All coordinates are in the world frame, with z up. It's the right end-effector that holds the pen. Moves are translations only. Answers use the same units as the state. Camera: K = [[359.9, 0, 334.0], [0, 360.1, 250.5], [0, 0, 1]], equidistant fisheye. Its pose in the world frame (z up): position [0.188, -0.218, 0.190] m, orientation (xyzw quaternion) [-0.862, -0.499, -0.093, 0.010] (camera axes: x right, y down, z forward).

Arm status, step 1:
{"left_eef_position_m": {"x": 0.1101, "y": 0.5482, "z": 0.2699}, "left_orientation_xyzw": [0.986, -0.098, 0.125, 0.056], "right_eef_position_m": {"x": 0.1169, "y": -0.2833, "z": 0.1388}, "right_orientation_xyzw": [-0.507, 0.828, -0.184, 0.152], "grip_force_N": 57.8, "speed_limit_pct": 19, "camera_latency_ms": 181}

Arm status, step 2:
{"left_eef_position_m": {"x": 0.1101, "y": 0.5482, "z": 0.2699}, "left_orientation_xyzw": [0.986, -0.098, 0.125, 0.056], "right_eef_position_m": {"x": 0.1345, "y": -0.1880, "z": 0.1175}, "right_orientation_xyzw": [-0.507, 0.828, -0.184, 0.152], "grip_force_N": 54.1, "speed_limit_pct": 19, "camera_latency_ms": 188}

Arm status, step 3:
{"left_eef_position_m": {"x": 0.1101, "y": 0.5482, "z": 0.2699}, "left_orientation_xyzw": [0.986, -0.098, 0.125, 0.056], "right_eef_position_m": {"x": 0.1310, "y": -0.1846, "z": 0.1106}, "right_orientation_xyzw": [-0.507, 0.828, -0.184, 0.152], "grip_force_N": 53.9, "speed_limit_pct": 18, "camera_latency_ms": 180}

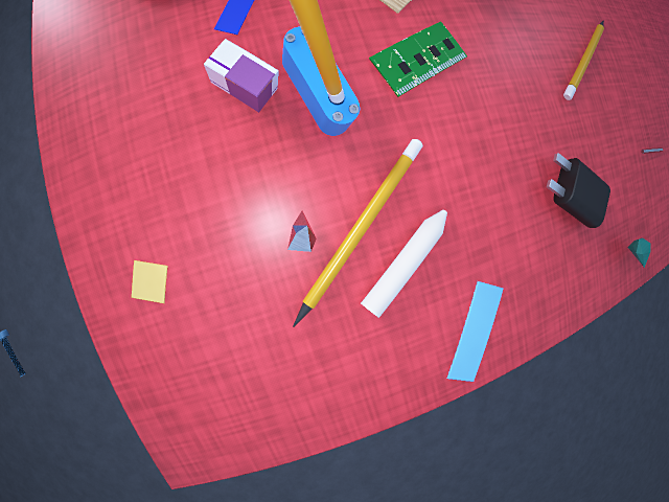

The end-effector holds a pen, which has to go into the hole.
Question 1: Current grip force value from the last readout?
53.9 N
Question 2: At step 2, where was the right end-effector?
{"x": 0.1345, "y": -0.1880, "z": 0.1175}
